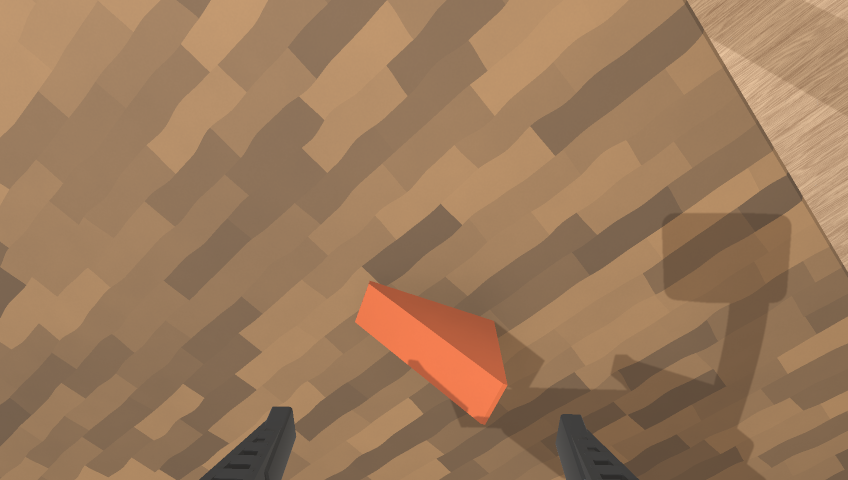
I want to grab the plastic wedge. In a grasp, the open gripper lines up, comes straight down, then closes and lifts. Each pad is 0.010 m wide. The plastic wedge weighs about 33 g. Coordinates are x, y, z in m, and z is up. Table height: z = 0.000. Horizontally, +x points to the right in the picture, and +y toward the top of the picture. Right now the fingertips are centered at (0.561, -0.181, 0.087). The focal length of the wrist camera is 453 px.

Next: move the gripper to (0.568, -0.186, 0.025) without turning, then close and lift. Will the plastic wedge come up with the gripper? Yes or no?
No

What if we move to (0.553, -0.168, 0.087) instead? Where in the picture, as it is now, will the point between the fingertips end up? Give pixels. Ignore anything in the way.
(399, 391)

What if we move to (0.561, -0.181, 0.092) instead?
(425, 441)

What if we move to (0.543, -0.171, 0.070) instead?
(372, 362)

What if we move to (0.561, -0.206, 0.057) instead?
(426, 412)

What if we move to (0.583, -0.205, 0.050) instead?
(482, 398)

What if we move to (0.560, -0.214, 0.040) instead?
(424, 398)
